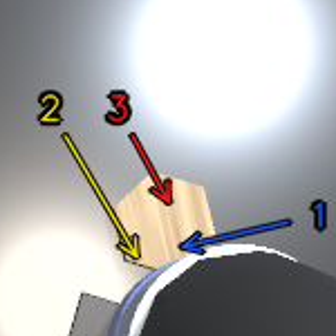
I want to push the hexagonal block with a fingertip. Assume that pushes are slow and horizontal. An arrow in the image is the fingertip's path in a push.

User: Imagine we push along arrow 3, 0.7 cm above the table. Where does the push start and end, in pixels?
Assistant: From (132, 135) to (168, 201)

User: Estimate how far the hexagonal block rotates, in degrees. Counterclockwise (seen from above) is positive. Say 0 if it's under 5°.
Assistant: -21
